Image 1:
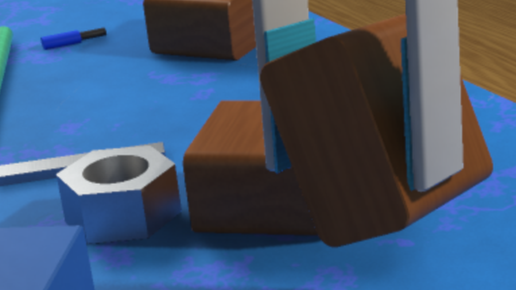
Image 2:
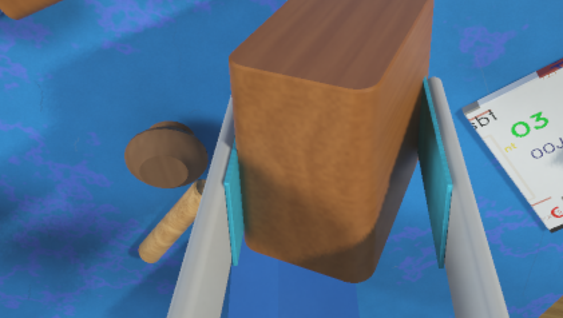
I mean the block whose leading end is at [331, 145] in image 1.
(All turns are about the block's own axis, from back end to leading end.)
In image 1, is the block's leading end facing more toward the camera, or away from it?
toward
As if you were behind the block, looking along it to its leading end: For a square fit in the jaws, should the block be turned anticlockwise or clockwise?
anticlockwise
